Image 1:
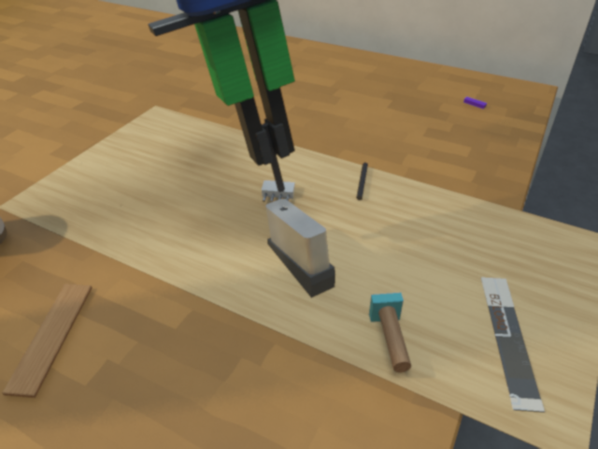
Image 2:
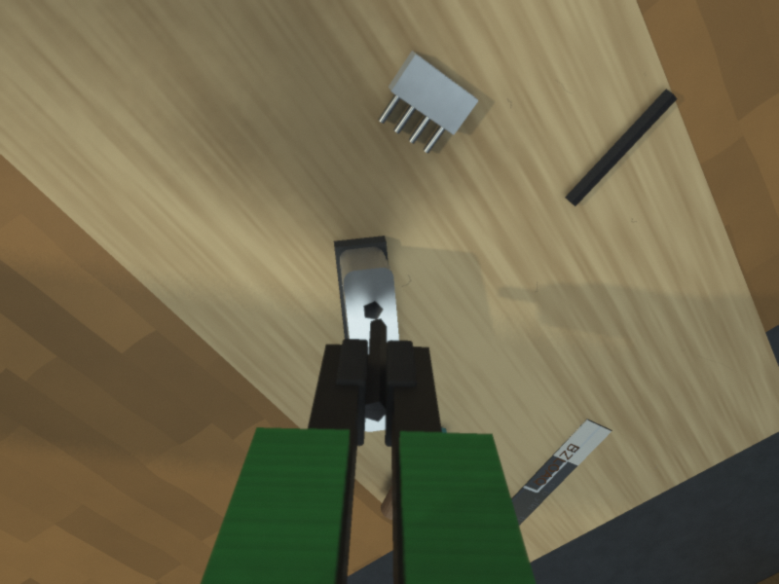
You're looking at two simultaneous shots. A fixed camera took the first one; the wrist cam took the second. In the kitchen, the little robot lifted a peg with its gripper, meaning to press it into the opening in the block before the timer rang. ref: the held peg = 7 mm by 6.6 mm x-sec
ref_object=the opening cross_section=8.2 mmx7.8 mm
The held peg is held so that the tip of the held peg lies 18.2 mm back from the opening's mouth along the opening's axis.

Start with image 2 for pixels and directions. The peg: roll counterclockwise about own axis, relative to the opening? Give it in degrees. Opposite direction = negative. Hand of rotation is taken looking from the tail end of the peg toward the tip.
-7

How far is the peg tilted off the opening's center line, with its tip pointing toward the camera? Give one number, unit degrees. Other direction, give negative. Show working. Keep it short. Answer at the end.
If it were straight, the peg would be seen about 22° from end-on
It's seen about 23° from end-on
Its tail end leans 23 - 22 = 1° away from the camera, so its tip points toward the camera
So: 1

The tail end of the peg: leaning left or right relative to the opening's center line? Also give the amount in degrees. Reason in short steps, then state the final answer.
Tip at (377, 326)
50 mm back along its center line: (375, 390)
If it were straight, that would be at (394, 384)
The difference has a component of 19.6 px left
At about 3.2 px/mm, that's 19.6 / 3.2 = 6.1 mm
Its tail end leans asin(6.1 / 50) = 7° that way, so its tip points right
So: 7 degrees left

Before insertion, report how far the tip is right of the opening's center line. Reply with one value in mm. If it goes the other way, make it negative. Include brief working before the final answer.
Tip at (377, 326), opening at (372, 310)
Gap along the axis ≈ 18.2 mm
Pushed straight in, it lands at (373, 310)
Its miss has a component of 0.5 px right
Scale that way ≈ 2.39 px/mm
Offset = 0.5 / 2.39 = 0.2 mm
So: 0.2
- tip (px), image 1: (281, 190)
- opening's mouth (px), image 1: (283, 208)
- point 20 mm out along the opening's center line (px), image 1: (281, 188)
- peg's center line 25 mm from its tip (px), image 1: (274, 165)
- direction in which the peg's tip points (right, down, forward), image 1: [0.20, 0.80, 0.56]
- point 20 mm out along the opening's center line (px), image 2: (377, 328)
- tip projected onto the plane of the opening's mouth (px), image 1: (284, 208)

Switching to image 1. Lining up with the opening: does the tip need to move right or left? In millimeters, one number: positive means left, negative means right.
0.2

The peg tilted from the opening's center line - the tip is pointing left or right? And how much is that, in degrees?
5 degrees right

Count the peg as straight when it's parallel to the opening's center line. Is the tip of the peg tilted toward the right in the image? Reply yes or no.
yes
